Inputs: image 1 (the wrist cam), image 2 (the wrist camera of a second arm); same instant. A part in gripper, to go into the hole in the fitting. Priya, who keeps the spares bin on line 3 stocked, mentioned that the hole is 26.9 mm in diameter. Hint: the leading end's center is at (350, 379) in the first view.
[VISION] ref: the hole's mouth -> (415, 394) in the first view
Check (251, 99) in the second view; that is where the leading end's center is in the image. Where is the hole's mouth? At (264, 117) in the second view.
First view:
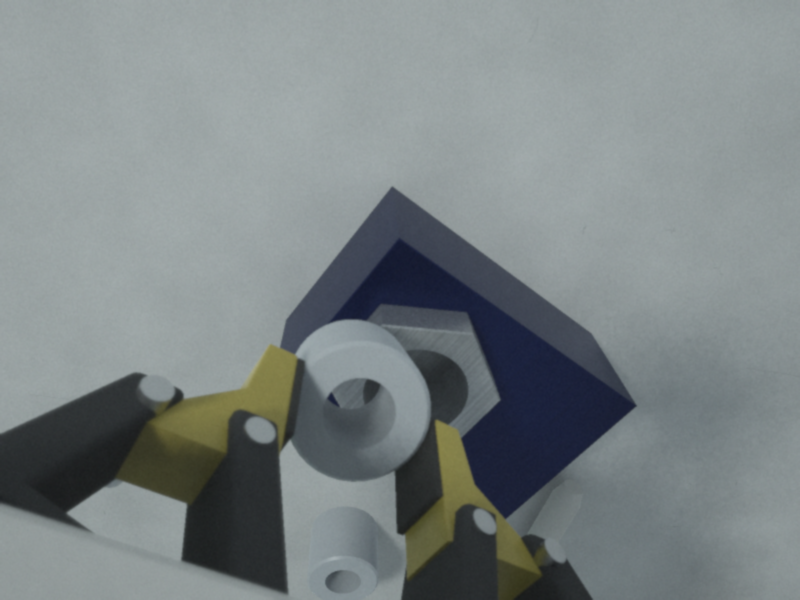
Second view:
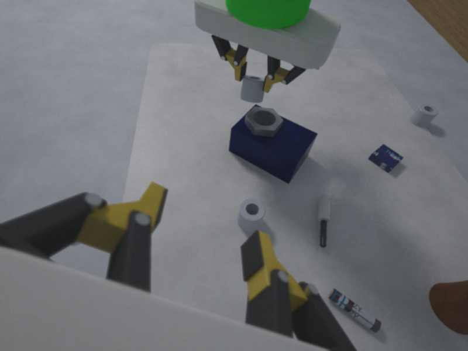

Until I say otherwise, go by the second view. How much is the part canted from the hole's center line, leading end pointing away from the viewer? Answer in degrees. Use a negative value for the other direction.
-21
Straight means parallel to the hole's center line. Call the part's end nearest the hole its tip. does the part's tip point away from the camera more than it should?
no
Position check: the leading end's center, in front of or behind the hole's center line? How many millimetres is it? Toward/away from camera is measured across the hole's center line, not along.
11 mm behind
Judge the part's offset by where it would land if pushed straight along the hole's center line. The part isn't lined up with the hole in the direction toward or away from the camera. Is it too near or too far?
Too far
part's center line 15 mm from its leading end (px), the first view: (355, 399)
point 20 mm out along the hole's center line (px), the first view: (422, 448)
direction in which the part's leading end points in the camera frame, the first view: [-0.14, -0.13, 0.98]
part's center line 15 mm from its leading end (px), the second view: (253, 86)
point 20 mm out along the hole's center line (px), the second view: (267, 104)
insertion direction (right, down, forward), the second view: [-0.07, 0.61, 0.79]
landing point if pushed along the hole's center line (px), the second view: (249, 109)
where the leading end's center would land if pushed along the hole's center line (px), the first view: (351, 344)
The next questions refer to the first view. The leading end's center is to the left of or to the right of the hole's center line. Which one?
left
